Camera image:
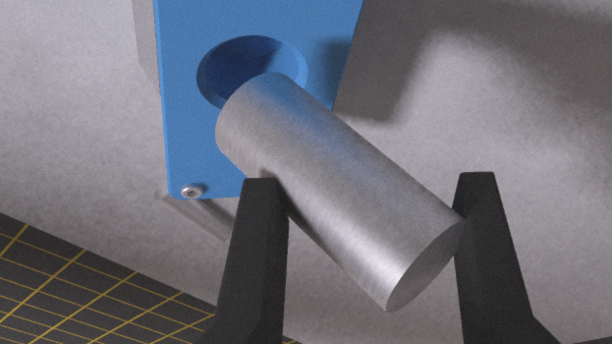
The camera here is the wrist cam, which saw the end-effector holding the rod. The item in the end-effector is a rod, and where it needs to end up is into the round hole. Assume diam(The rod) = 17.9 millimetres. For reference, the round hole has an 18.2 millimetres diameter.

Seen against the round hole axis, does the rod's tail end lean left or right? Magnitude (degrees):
right, 31.0°
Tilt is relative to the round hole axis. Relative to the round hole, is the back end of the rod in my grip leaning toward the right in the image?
Yes
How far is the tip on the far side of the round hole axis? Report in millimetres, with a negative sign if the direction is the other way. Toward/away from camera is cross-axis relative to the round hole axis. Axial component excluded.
-2
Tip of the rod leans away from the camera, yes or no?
Yes
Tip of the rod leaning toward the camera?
No
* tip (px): [257, 116]
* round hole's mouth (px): [253, 78]
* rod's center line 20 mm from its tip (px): [332, 183]
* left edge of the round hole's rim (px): [205, 84]
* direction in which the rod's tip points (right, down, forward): [-0.69, -0.60, 0.41]
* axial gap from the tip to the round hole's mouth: 12 mm
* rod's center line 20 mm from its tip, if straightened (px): [272, 211]
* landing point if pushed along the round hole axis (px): [249, 69]
